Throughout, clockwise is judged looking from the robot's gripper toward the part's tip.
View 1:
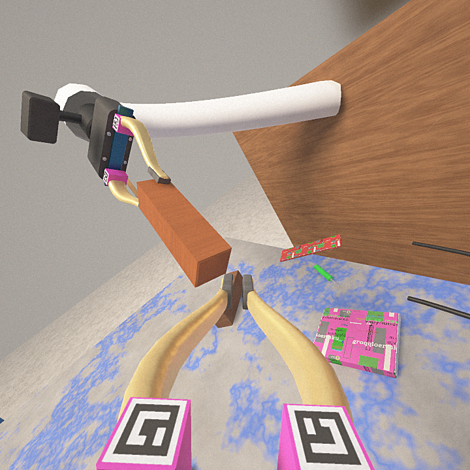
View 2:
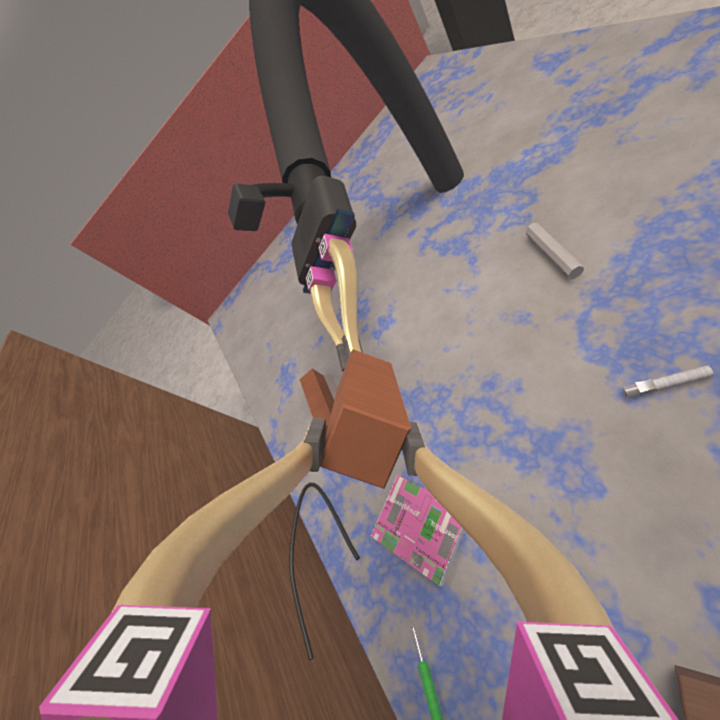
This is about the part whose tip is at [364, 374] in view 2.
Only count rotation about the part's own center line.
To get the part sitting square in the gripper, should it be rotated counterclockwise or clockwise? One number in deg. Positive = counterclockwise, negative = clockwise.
19
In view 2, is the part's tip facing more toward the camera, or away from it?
Away
